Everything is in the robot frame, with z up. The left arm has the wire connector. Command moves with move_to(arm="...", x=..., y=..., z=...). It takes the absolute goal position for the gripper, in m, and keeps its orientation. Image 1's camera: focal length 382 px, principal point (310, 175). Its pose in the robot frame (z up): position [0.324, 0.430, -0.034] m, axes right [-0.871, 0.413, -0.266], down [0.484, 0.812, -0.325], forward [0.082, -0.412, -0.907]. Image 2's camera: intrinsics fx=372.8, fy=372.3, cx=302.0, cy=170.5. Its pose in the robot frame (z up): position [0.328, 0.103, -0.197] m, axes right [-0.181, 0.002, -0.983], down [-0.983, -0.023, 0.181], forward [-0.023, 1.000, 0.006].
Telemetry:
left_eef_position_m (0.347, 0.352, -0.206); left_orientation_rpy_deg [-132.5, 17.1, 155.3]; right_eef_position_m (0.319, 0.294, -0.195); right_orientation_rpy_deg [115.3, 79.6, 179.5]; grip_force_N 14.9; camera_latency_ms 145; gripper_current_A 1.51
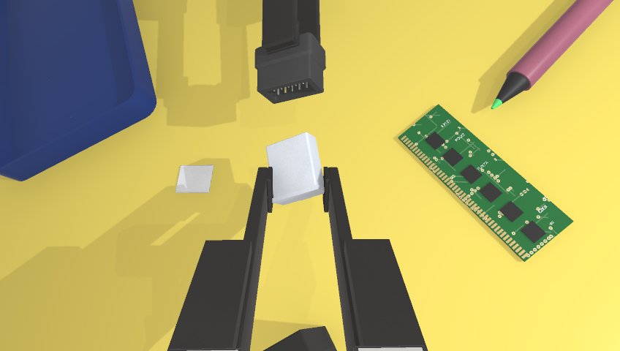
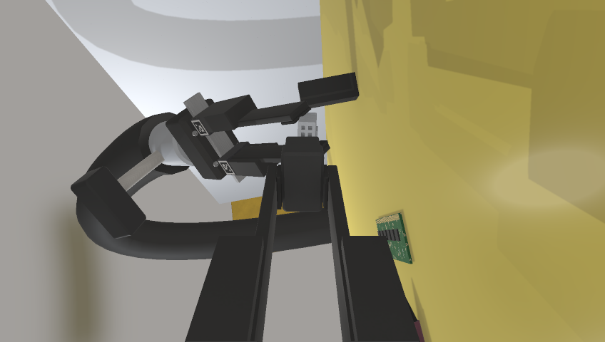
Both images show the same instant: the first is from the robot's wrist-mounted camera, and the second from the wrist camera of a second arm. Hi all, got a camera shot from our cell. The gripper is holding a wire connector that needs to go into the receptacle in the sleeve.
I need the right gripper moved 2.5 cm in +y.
move_to(arm="right", x=0.319, y=0.319, z=-0.195)
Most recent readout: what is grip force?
14.9 N
